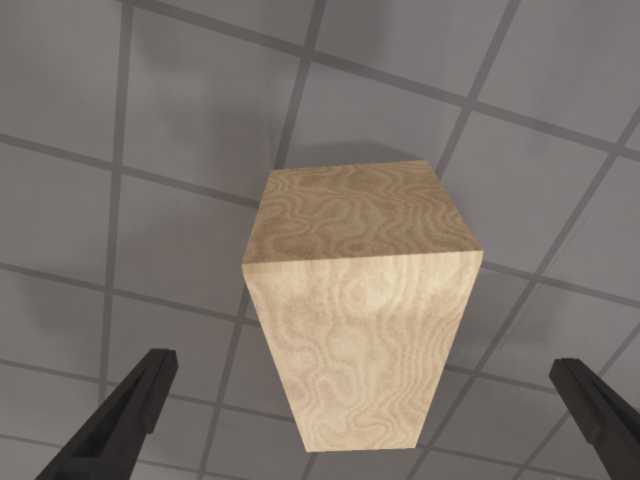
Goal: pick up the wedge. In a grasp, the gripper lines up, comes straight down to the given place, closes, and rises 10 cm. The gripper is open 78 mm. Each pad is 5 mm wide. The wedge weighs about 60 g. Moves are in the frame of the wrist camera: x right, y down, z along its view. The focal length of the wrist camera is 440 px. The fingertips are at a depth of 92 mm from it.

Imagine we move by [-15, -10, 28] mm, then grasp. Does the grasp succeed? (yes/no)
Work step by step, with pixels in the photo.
Open fingertips: [157, 294] and [443, 300]
Their height above the table: 8 mm
Way in: clear.
The fingers overlap it by 25 mm from their tips.
Width at the pads: 39 mm
Once gripped, the pads press on it about 5° from head-on.
Weight: about 60 g
Center of mass: [356, 322], 3 mm horizontally from the middle of where it's gripped
The pads can hold that.
Answer: yes
